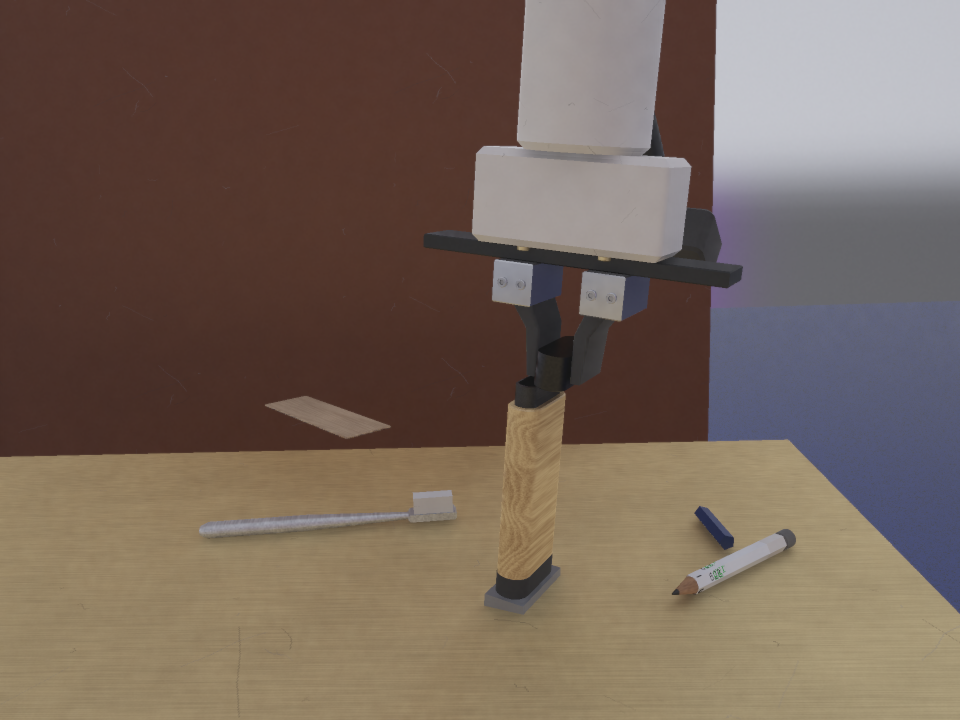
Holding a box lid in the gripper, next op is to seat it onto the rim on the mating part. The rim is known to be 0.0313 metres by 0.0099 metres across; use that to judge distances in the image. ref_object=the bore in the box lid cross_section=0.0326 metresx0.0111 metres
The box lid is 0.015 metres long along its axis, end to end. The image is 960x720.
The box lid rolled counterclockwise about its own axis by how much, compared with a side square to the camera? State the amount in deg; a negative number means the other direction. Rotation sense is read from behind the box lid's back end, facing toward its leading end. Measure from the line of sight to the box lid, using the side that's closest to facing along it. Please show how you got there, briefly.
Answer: Across its leading end, its midline runs from (546, 375) to (577, 383)
Square to the camera, that would run from (545, 377) to (578, 382)
So it's rolled about 21° clockwise
=> -21
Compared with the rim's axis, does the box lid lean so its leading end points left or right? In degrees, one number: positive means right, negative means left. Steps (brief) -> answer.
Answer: Leading end at (561, 379)
10 mm back along its center line: (565, 356)
If it were straight, that would be at (563, 356)
The difference has a component of 1.5 px right
At about 2.45 px/mm, that's 1.5 / 2.45 = 0.6 mm
Its back end leans asin(0.6 / 10) = 3° that way, so its leading end points left
=> -3
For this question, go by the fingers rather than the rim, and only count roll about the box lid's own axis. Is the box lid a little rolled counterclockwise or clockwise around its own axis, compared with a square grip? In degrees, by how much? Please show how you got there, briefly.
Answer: Across its leading end, its midline runs from (546, 375) to (577, 383)
Square in the fingers, that would run from (546, 375) to (577, 383)
So it's rolled about 0°
=> 0 degrees
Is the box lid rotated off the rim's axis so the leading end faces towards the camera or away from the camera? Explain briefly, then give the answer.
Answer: Leading end at (561, 379)
10 mm back along its center line: (565, 356)
If it were straight, that would be at (563, 356)
The difference has a component of 0.3 px towards the camera
At about 0.62 px/mm, that's 0.3 / 0.62 = 0.5 mm
Its back end leans asin(0.5 / 10) = 3° that way, so its leading end points away from the camera
=> away
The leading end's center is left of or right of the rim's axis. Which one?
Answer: right
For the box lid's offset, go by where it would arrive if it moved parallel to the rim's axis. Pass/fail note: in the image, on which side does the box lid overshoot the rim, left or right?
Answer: Right
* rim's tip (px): (539, 377)
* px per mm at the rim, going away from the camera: 0.7
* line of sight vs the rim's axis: 74 degrees
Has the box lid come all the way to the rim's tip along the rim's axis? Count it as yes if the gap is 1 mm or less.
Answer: yes
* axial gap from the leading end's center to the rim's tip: 0.8 mm
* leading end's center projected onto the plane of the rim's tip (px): (561, 381)
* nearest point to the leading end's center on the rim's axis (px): (539, 376)
